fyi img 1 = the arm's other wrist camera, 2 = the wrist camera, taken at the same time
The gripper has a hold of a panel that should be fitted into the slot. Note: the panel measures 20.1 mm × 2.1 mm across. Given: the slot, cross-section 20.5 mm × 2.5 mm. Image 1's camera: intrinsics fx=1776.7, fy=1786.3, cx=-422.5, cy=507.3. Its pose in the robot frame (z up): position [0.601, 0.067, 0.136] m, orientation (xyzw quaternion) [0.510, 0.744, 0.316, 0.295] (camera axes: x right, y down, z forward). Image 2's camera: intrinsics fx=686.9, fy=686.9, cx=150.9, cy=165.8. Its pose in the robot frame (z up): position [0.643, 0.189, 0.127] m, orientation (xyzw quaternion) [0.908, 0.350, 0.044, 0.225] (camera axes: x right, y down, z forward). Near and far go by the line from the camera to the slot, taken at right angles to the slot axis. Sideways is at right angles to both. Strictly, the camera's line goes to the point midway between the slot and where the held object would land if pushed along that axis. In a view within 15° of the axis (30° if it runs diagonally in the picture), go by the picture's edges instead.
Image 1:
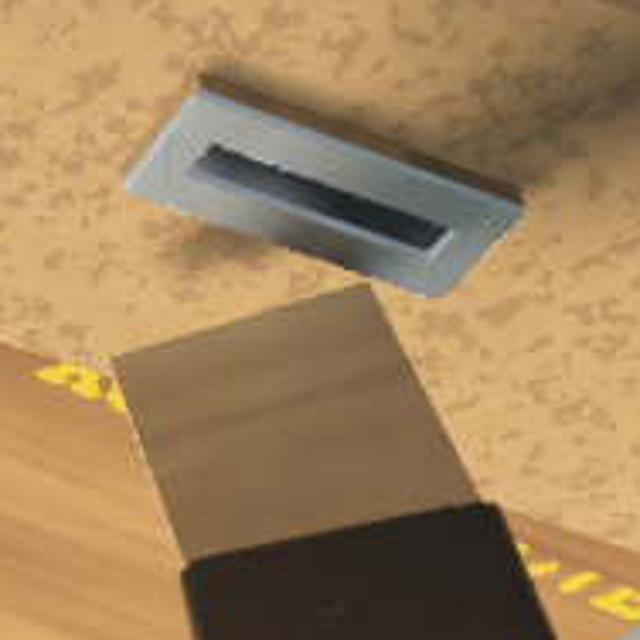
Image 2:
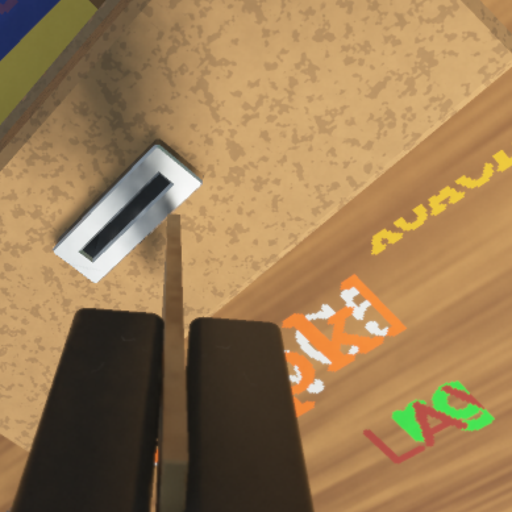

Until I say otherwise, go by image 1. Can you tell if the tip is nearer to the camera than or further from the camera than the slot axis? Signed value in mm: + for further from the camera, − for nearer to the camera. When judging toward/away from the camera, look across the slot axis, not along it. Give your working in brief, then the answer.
Image 1: tip at (236, 327), slot at (322, 203)
Image 2: tip at (170, 269), slot at (124, 219)
Let g be the gap along the axis, d the offset away from image 1's camera, and s the offset to the right in image 1
s ≈ -7.7 mm
In image 1 it looks 7.8 mm out along the axis: 0.68 g + 0.73 d + 0.03 s = 7.8
In image 2 it looks 9.4 mm across the axis (right is positive): 0.98 d - 0.22 s = 9.4
Solving: g = 3.4 mm, d = 7.9 mm
Final answer: +7.9
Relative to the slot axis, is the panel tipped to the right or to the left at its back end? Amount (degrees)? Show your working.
Tip at (236, 327)
10 mm back along its center line: (277, 419)
If it were straight, that would be at (252, 420)
The difference has a component of 24.8 px to the right
At about 14.15 px/mm, that's 24.8 / 14.15 = 1.8 mm
Its back end leans asin(1.8 / 10) = 10° that way, so its tip points to the left
Final answer: Right, 10°
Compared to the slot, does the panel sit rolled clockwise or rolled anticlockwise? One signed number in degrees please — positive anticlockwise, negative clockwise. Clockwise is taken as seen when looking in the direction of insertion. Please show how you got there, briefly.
Across its tip, its midline runs from (110, 364) to (367, 288)
Matched to the slot, that would run from (127, 303) to (341, 350)
So it's rolled about 39° anticlockwise
Final answer: +39
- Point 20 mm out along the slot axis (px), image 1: (365, 397)
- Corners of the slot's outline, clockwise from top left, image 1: (213, 148), (450, 233), (428, 256), (193, 173)
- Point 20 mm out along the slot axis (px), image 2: (109, 289)
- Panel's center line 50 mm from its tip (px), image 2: (169, 481)
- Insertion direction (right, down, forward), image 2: [0.08, -0.44, 0.90]
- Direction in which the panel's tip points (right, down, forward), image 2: [0.03, -0.28, 0.96]
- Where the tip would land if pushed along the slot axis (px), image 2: (171, 258)
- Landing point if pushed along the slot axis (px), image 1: (232, 298)
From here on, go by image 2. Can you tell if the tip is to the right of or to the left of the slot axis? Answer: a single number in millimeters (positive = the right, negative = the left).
+9.0
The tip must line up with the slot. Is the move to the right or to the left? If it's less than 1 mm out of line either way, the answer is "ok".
Left
